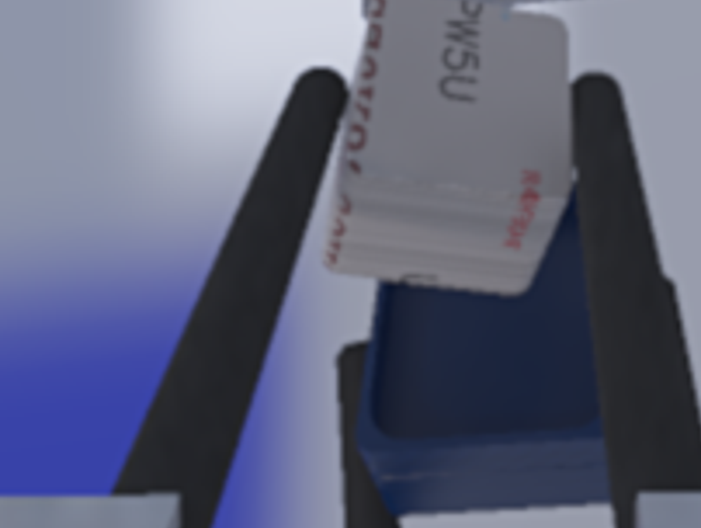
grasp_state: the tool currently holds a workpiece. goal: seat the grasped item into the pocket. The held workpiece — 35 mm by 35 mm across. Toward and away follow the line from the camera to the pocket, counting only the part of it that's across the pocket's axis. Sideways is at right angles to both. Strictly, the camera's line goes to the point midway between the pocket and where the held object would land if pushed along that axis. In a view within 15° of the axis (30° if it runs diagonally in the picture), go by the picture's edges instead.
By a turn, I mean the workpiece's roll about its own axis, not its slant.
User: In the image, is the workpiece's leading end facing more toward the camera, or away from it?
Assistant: away
